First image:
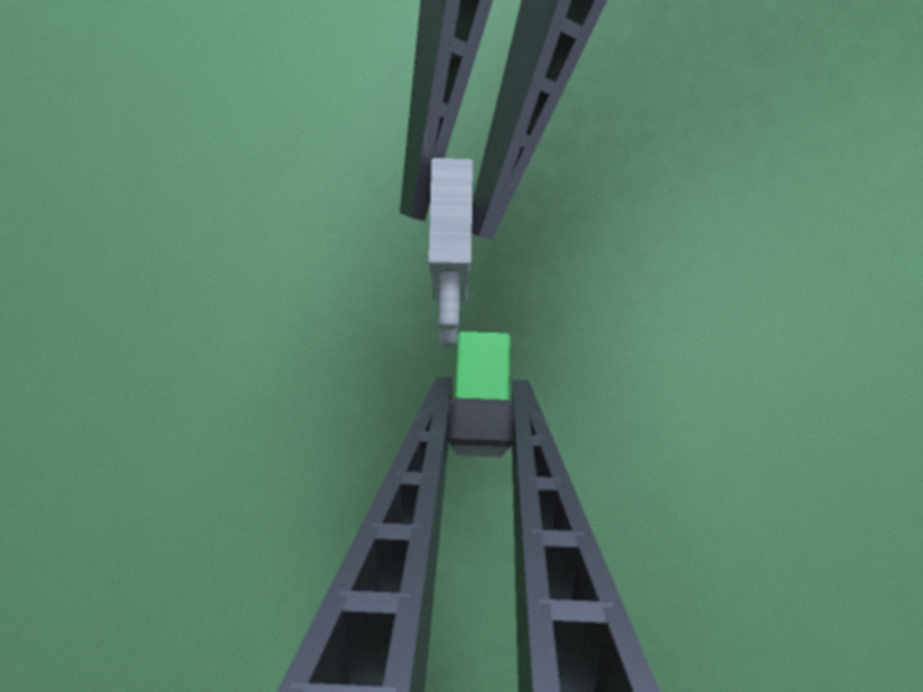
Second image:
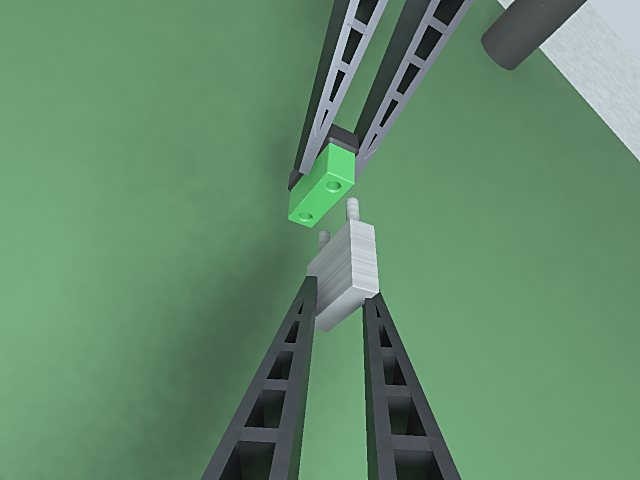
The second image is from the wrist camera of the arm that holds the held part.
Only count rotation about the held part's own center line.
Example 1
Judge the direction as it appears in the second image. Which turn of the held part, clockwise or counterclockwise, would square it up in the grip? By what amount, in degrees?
counterclockwise, 28°

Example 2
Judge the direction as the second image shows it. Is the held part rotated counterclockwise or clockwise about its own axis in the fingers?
clockwise
